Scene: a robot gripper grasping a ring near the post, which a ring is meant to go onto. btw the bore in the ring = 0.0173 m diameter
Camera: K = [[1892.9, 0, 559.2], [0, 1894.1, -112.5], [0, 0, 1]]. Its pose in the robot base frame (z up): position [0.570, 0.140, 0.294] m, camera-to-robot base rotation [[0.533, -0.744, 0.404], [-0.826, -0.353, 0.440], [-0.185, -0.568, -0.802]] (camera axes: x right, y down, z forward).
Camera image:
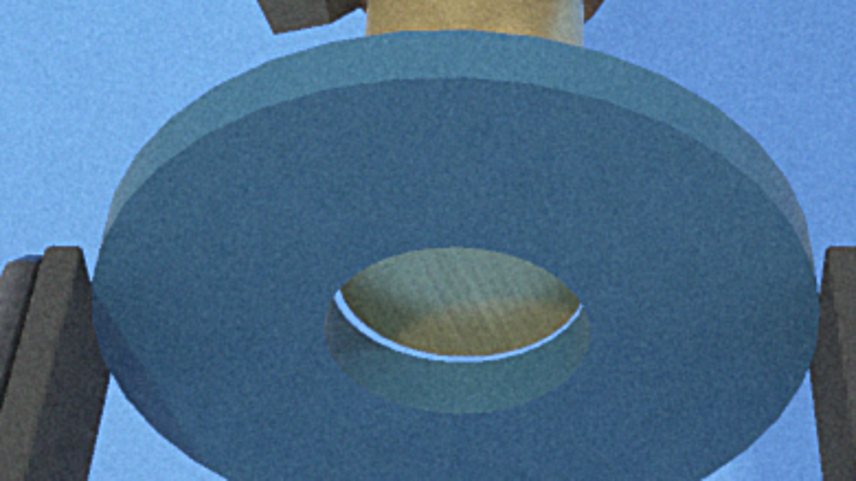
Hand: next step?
It's lined up and straight, so guide it straight on.
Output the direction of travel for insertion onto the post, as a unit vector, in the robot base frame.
[0.78, 0.57, -0.26]
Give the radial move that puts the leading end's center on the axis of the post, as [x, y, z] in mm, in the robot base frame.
[0.1, -0.2, -0.1]
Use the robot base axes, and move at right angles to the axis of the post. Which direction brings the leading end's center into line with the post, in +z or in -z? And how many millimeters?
0 mm
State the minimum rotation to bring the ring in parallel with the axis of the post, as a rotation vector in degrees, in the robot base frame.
[0, 0, 0]
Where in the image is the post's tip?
(462,280)
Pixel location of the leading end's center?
(459,282)
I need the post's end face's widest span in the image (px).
250 px
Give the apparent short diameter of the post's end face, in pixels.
160 px
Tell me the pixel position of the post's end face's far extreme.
(458,357)
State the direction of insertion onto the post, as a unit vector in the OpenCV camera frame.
[0.00, -0.63, 0.77]
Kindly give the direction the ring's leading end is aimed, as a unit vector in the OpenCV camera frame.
[0.00, -0.63, 0.77]
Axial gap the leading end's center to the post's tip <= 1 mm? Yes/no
Yes
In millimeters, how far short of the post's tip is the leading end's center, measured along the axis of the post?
0 mm
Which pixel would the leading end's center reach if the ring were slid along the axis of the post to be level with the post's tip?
(459,280)
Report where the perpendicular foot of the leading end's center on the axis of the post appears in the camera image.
(462,282)
